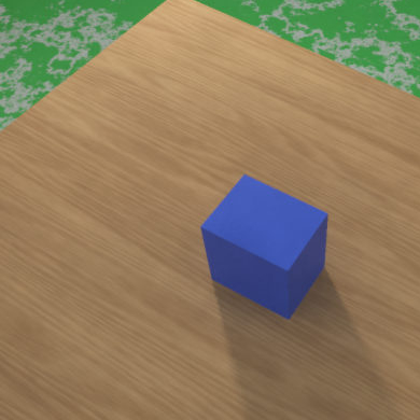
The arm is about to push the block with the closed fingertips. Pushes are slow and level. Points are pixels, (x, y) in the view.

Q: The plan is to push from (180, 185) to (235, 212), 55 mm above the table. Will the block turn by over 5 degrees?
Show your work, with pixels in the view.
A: In the view, it goes mostly right.
The center of mass is at (266, 248). Projected to the push's height, it's at (265, 227).
The push's line passes through the center of mass.
Pushing right, through the center of mass, slides it with almost no turn.
Answer: No.
